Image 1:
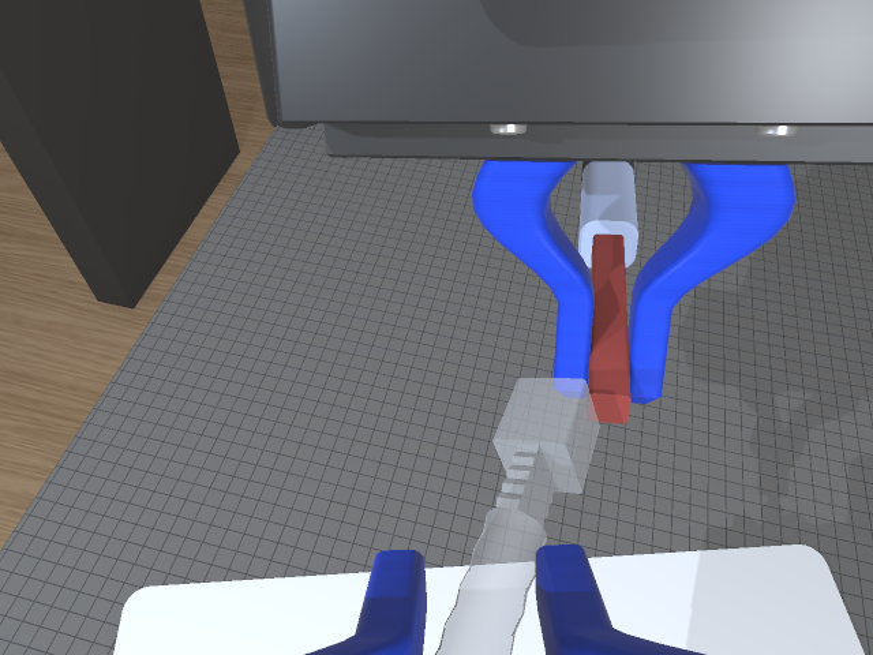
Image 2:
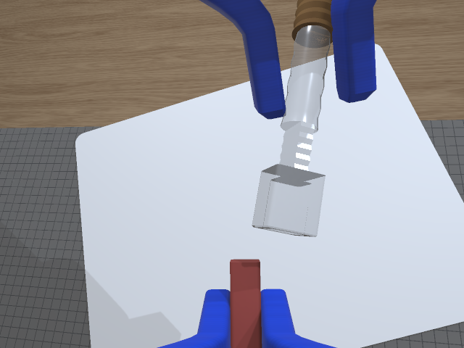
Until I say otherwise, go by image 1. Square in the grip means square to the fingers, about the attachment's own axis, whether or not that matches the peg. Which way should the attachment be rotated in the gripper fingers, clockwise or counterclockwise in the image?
Clockwise

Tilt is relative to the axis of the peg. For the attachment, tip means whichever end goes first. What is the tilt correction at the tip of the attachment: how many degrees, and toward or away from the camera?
3° away from the camera

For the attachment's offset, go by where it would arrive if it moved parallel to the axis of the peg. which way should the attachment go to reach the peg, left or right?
right

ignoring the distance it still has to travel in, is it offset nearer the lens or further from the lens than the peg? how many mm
nearer the lens, 7.3 mm

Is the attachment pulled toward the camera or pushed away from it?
pulled

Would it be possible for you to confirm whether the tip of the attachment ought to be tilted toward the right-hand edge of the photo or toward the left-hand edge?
It ought to be tilted toward the left-hand edge.

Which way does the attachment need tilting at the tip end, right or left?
Left

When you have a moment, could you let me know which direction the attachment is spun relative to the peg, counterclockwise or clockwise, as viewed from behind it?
Counterclockwise

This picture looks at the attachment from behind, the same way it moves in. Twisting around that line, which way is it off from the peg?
Counterclockwise.
